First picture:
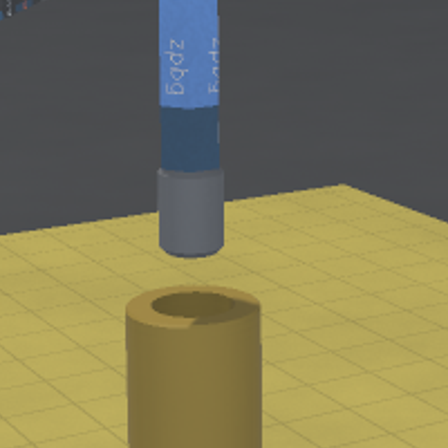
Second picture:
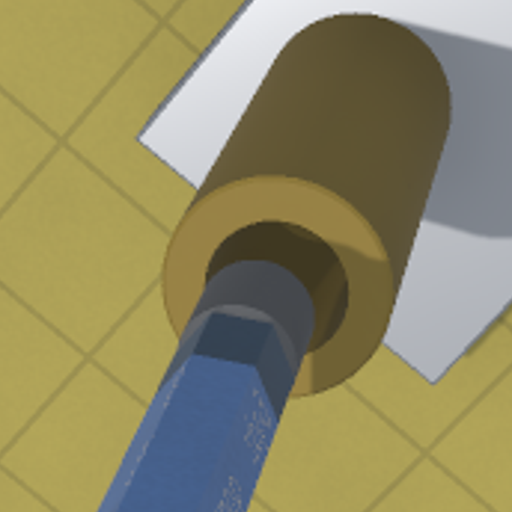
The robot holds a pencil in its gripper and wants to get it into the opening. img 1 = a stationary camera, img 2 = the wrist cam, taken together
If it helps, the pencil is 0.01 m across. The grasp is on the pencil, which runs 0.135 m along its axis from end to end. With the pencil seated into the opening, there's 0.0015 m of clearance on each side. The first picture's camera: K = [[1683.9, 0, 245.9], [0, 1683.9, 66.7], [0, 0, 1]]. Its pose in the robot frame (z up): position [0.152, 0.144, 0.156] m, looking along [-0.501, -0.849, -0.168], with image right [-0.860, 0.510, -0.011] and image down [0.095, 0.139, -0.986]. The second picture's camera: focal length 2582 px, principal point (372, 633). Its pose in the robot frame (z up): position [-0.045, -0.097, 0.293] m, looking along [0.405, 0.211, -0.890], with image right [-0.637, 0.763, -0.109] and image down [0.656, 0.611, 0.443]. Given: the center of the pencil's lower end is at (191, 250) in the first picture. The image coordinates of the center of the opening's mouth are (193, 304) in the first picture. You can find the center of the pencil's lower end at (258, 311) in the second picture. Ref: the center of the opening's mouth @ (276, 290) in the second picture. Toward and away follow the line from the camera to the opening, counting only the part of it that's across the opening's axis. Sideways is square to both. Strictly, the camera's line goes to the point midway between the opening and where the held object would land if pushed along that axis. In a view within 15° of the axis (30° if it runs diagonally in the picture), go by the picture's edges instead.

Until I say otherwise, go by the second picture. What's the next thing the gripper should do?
It's lined up and straight, so slide it straight in.
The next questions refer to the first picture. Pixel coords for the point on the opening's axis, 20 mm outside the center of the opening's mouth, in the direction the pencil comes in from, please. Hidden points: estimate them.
(190, 177)
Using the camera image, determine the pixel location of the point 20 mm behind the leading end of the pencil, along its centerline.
(190, 122)
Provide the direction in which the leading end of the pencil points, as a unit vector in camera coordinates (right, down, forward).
[0.01, 0.98, 0.17]
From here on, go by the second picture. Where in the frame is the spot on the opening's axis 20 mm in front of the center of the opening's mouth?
(241, 369)
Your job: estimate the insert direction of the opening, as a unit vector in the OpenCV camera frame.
[0.11, -0.44, 0.89]
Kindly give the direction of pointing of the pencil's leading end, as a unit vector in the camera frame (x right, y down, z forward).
[0.10, -0.45, 0.89]
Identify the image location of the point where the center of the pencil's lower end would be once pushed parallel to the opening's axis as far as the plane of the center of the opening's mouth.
(272, 281)
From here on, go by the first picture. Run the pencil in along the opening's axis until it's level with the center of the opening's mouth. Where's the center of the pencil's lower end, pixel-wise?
(192, 302)
